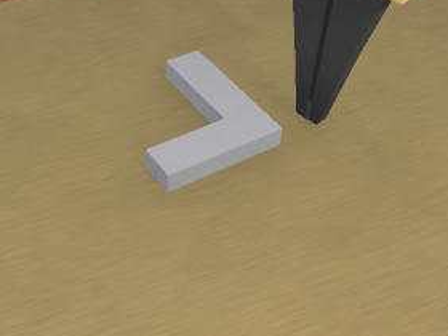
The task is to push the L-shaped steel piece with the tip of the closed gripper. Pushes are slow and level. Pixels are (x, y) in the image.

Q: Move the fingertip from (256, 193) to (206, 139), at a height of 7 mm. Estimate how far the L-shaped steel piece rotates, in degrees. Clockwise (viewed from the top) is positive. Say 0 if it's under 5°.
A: 11
